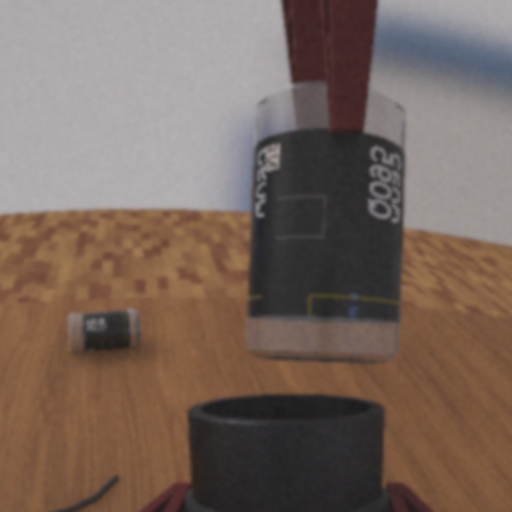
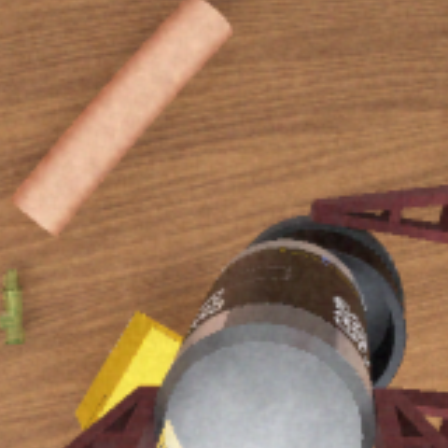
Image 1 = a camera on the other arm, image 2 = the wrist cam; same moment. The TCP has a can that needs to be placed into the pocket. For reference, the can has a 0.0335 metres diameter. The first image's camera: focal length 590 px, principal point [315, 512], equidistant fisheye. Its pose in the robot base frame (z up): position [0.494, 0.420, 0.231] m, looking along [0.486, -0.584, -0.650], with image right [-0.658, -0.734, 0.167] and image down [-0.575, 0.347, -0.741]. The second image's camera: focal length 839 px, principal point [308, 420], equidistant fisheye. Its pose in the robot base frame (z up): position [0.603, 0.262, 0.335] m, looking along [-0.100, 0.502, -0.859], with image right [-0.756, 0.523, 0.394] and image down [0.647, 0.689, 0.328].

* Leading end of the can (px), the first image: [322, 359]
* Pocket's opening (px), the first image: [286, 405]
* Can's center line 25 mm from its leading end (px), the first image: [326, 248]
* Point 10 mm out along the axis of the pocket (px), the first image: [285, 358]
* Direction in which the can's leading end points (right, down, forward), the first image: [-0.03, 0.96, 0.29]
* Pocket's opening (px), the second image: [315, 337]
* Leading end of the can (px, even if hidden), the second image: [286, 314]
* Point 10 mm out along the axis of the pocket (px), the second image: [315, 354]
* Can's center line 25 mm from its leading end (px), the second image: [278, 354]
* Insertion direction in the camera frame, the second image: [0.01, -0.45, 0.89]
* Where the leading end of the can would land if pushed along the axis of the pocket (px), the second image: [287, 300]
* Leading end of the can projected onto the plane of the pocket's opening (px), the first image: [322, 400]
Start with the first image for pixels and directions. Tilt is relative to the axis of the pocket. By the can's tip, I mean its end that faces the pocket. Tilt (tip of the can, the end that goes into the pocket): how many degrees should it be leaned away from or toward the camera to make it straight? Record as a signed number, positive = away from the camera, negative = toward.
2°
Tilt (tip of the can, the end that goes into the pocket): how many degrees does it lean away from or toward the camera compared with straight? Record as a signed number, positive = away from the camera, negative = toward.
-2°
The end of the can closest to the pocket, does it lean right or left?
It leans left.
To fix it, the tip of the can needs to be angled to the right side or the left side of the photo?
It needs to be angled to the right side.
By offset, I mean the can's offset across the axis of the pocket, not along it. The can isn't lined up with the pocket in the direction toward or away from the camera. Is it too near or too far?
Too far
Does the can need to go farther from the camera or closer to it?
Closer to the camera, by 7.6 mm.
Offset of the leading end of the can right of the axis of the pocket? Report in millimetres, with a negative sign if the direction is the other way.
7.8
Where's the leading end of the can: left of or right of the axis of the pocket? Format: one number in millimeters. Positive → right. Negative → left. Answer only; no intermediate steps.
7.8
